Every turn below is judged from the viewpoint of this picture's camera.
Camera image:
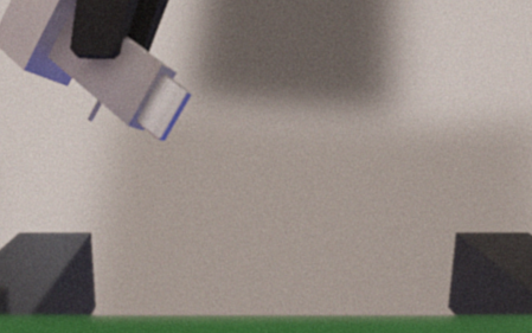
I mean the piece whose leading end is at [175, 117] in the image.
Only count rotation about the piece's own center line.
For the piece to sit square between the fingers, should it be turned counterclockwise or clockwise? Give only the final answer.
Clockwise
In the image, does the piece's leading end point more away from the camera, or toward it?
Toward
